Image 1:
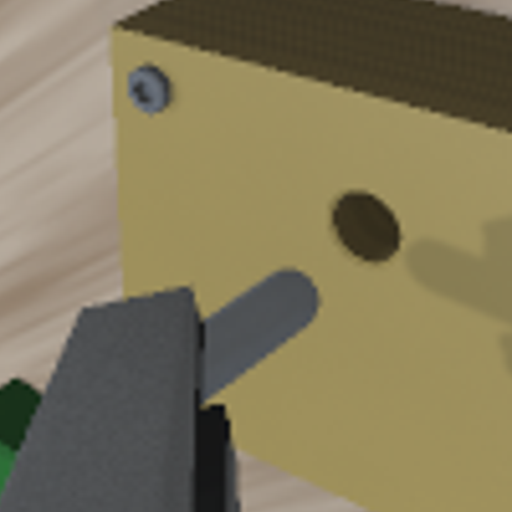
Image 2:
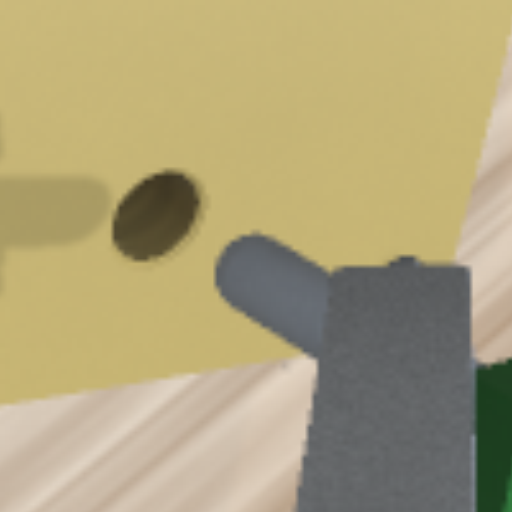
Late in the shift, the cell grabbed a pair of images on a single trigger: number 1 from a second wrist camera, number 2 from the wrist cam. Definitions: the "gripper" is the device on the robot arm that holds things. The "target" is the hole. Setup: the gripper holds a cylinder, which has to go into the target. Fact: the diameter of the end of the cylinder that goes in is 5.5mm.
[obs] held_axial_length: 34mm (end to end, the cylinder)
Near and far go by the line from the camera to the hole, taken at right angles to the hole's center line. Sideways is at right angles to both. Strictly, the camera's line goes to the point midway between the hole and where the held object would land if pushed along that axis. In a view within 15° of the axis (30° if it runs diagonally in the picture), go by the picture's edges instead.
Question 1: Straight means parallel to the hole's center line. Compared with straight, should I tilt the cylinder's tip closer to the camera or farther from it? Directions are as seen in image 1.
Farther from the camera.
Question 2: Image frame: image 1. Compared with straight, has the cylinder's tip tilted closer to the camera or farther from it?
Closer to the camera.
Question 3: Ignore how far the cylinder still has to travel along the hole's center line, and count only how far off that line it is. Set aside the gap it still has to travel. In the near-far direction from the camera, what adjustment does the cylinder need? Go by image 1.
Move it nearer the camera.
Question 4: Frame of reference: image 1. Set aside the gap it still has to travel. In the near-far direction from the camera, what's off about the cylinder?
It's too far from the camera.
